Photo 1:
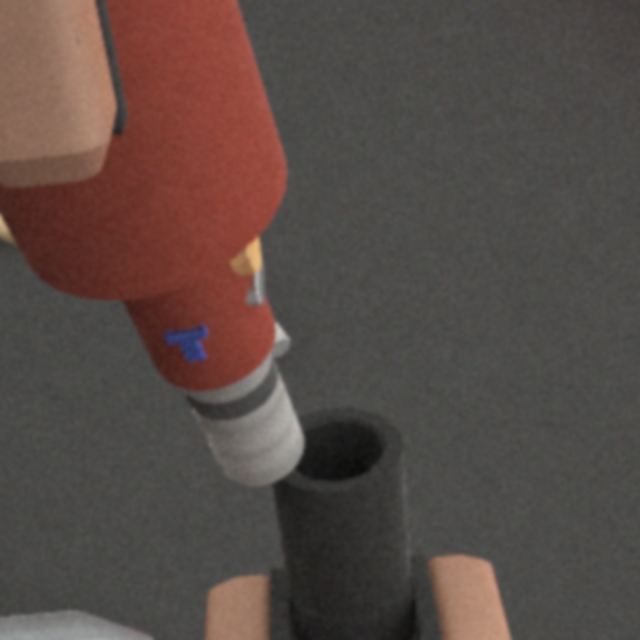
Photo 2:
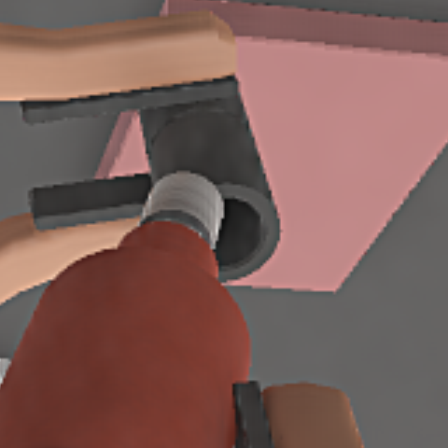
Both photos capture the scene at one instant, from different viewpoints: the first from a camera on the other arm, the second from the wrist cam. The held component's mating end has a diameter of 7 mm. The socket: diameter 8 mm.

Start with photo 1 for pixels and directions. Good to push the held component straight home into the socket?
No. Swing the held component's rear end 9° right and 14° away from the camera, pivoting on its leading end. Shift the held component 5.9 mm right and 3.4 mm away from the camera. Then push it straight in.
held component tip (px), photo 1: (261, 451)
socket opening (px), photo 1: (335, 448)
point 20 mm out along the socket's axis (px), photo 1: (312, 234)
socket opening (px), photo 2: (222, 234)
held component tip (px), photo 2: (185, 205)
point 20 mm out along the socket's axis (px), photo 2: (254, 361)
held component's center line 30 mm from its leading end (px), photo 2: (133, 367)
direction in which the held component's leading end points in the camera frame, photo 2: [0.20, -0.42, 0.88]
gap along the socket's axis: 3.4 mm
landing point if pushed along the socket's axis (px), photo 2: (181, 186)
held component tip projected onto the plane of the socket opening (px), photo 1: (267, 483)
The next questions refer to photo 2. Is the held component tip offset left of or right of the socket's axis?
left
